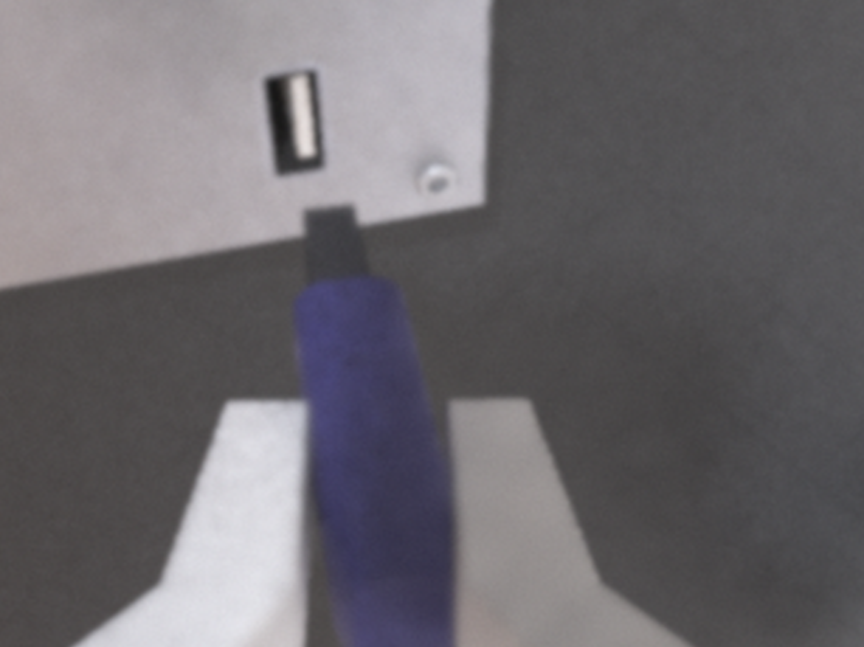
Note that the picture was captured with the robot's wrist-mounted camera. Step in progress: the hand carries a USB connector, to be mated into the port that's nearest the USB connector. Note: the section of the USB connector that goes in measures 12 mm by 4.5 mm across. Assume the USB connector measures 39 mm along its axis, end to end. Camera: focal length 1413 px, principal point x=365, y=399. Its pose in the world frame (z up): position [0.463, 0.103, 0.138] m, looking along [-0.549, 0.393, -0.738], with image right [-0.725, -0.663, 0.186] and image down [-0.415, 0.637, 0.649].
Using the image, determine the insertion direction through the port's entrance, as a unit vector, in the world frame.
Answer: [0.13, -0.12, -0.98]
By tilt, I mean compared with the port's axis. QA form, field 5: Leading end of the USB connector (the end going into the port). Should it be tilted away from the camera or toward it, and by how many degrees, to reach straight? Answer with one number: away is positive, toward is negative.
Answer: -6°
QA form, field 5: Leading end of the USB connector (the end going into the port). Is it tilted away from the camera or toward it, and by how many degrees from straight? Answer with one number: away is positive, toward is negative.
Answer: 6°
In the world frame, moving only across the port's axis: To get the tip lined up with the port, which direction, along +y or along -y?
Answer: +y
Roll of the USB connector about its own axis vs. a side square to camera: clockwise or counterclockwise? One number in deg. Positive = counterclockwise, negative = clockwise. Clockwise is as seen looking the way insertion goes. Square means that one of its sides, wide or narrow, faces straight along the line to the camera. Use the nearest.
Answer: -6
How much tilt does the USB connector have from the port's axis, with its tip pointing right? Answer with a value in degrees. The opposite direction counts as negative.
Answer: 2
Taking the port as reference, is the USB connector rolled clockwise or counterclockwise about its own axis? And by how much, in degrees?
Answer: clockwise, 2°
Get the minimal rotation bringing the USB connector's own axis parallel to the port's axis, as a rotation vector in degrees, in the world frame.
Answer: [-2, -6, 0]
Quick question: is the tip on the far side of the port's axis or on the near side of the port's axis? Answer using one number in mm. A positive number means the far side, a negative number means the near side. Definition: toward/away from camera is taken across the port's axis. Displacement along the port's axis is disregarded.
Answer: -1.1
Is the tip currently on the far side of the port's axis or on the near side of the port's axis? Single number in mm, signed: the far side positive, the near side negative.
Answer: -1.1
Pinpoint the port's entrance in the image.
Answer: x=295, y=124
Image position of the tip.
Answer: x=331, y=258
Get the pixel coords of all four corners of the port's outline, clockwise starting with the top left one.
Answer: x=261, y=76, x=316, y=67, x=326, y=169, x=275, y=177
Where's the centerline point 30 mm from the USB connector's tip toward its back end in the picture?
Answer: x=383, y=528
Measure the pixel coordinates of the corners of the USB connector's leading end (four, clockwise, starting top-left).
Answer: x=301, y=207, x=354, y=201, x=358, y=306, x=309, y=312
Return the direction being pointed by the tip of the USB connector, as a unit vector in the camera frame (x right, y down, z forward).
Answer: [-0.14, -0.72, 0.68]
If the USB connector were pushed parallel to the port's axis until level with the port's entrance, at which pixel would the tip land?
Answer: x=294, y=115
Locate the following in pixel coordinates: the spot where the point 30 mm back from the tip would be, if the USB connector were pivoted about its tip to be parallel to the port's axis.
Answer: x=405, y=547
